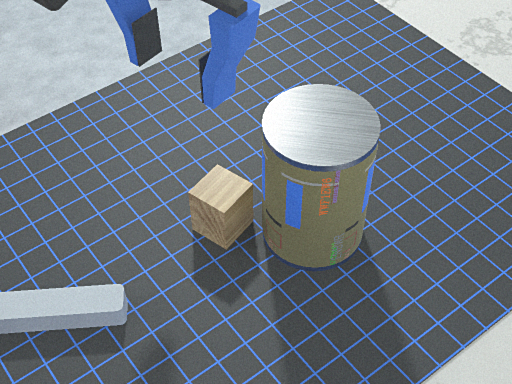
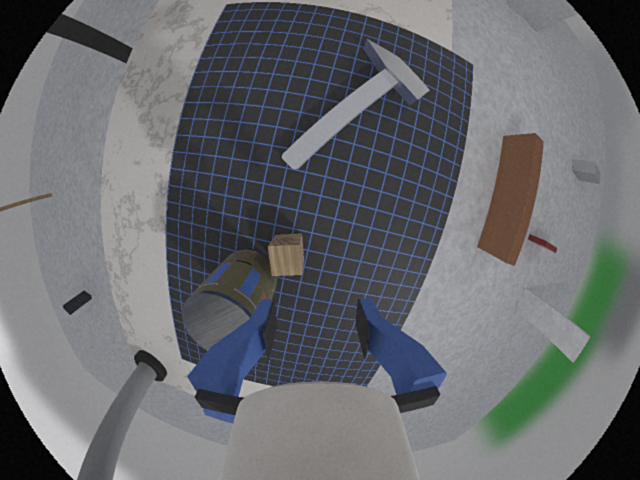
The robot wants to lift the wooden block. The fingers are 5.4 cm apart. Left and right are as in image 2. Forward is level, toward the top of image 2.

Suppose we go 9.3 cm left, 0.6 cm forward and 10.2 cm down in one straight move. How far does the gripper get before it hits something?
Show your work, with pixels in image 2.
Path of the gripper's tip: (316, 312) to (234, 251)
Height above the table: 12.5 cm to 2.3 cm
After 3.3 cm, a finger hits the can at (238, 307).
Answer: About 3.3 cm
